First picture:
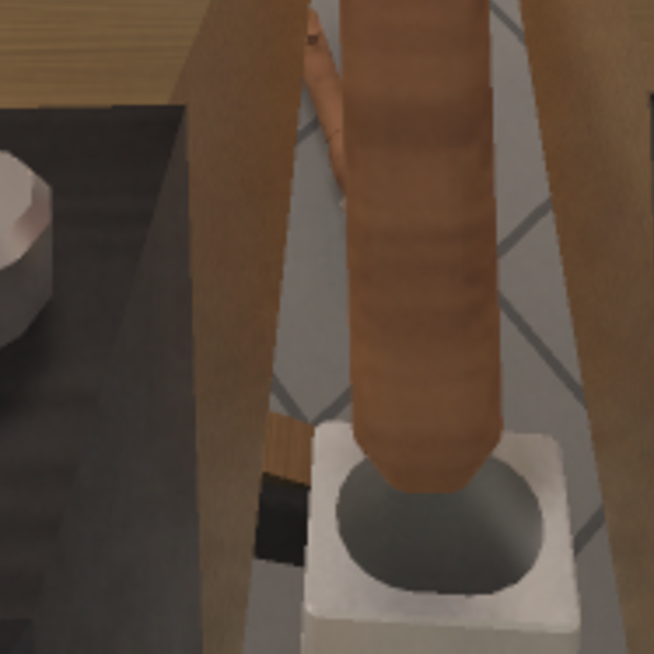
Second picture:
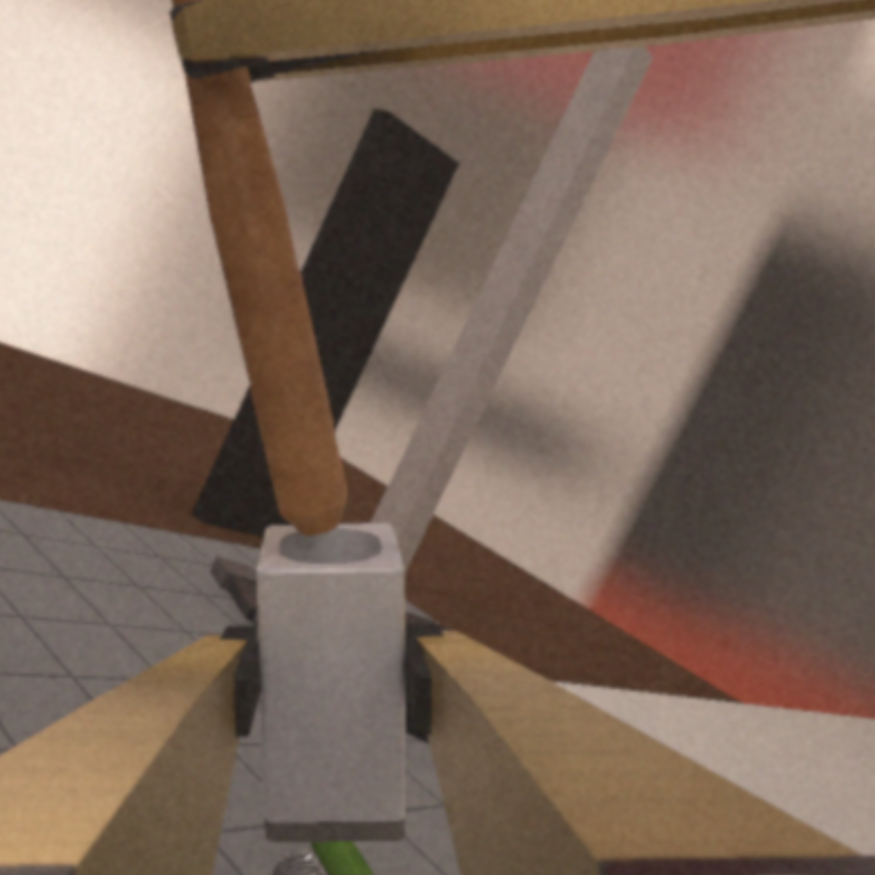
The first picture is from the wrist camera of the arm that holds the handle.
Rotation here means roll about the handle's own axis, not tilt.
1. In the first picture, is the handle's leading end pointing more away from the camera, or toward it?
away
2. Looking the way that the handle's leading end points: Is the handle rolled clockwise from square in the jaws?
yes
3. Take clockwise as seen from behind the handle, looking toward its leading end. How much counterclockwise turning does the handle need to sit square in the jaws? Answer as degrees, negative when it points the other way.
+3
